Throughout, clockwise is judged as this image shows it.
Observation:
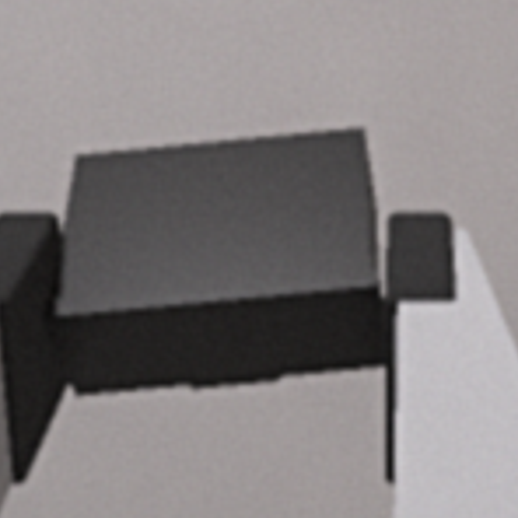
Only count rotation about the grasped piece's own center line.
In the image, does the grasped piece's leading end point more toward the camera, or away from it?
Away

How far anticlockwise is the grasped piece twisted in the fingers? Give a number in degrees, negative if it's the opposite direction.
5
